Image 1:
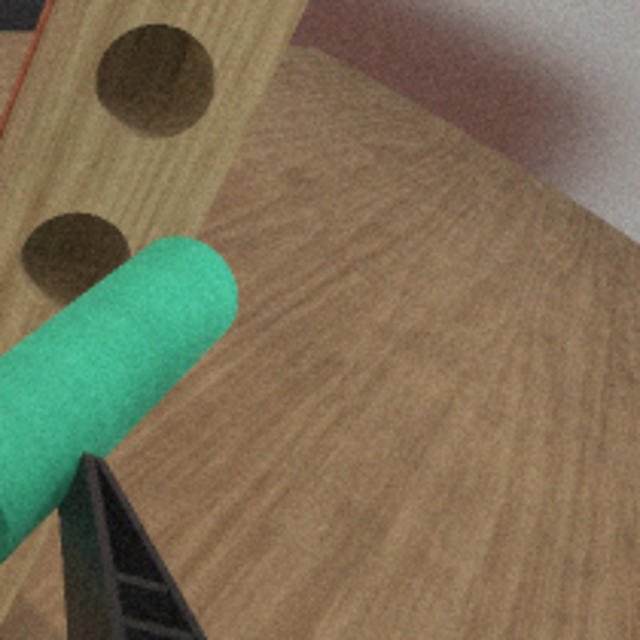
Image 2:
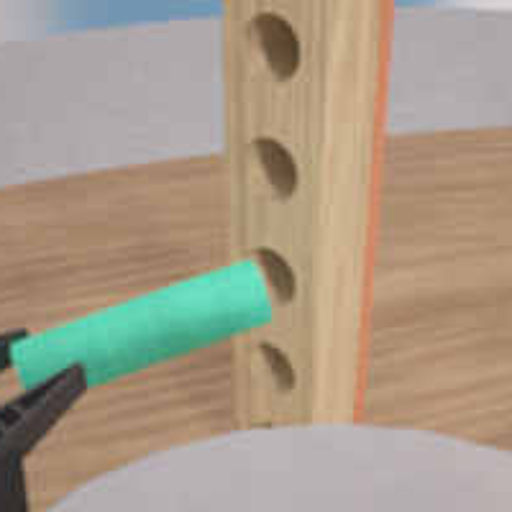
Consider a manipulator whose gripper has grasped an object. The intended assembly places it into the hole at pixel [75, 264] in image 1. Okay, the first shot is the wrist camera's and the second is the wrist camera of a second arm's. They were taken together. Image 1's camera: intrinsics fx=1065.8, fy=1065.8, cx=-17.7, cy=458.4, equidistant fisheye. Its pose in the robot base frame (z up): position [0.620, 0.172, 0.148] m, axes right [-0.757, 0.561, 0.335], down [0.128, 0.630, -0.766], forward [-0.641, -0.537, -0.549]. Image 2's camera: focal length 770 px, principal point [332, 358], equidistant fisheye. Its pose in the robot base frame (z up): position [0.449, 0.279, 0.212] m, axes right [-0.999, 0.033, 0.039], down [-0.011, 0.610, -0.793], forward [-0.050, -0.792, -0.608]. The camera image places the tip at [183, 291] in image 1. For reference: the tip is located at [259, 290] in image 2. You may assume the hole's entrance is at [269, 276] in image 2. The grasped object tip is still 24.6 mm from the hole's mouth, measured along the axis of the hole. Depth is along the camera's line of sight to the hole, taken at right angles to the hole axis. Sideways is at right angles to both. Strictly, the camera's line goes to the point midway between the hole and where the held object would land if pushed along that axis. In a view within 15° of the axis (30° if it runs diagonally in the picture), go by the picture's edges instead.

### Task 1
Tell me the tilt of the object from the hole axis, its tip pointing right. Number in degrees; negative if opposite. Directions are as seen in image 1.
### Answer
31

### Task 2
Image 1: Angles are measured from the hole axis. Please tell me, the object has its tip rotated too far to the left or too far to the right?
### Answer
Too far to the right.

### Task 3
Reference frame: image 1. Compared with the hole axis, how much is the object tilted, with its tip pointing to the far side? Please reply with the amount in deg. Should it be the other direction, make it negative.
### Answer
13
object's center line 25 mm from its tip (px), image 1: [126, 342]
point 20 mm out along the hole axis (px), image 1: [84, 309]
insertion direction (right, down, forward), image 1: [-0.01, -0.59, 0.81]
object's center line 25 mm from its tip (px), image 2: [187, 316]
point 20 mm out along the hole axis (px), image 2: [234, 300]
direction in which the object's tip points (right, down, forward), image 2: [0.91, -0.34, 0.24]
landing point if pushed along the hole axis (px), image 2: [303, 260]
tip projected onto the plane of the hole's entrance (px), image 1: [163, 238]
